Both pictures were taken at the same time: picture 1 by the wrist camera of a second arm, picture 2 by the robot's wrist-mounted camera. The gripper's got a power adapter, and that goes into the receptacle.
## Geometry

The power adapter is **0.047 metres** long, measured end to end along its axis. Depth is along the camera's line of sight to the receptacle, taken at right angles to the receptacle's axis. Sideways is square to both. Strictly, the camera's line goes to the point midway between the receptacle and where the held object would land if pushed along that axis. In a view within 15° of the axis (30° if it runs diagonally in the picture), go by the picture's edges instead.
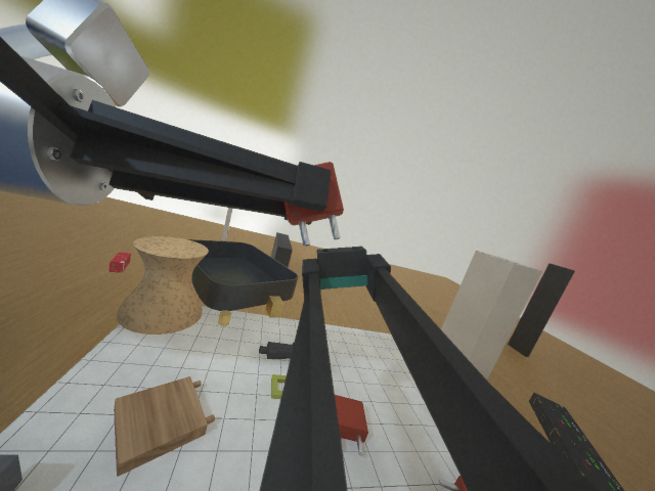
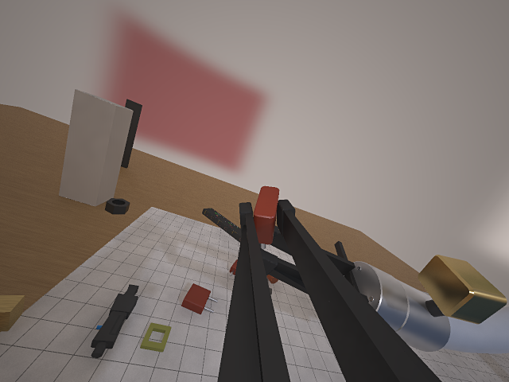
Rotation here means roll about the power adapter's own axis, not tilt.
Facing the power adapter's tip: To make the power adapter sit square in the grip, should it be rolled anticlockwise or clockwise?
clockwise
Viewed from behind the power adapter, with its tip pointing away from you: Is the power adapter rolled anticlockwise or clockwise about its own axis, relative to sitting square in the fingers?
clockwise
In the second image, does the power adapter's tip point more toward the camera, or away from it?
away
